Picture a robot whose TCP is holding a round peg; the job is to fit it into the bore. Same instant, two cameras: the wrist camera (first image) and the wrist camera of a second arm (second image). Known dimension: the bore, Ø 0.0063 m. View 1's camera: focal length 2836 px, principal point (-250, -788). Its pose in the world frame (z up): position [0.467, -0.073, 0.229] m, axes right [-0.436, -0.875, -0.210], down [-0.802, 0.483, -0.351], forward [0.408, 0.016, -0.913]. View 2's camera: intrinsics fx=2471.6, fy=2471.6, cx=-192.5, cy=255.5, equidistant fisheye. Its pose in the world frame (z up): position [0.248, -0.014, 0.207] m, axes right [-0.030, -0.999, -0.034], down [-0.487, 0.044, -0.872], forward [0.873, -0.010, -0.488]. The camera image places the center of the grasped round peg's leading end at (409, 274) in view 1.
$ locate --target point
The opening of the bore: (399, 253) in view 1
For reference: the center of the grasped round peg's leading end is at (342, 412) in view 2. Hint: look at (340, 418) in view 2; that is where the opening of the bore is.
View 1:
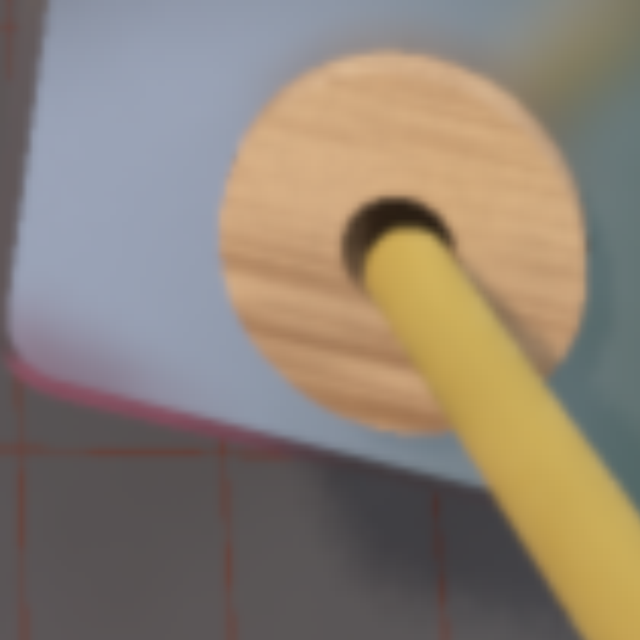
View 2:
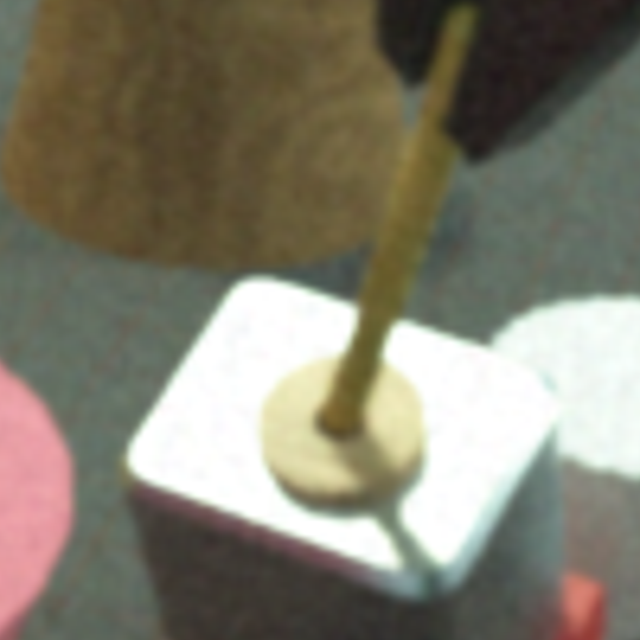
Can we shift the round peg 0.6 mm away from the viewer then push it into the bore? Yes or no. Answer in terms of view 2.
No. Swing the round peg's rear end 16° to the left and 6° away from the viewer, pivoting on its leading end. Then make that move, and guide it straight in.
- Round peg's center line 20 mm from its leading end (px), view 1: (516, 433)
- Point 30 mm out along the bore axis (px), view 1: (360, 510)
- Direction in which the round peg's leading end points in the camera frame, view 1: [-0.02, 0.00, 1.00]
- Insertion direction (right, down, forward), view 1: [0.28, -0.03, 0.96]
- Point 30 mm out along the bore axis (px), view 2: (310, 237)
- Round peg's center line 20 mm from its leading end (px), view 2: (380, 307)
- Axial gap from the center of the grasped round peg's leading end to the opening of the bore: 1.7 mm
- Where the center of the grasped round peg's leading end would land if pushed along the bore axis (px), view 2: (344, 422)
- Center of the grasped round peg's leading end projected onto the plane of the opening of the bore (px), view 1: (411, 262)
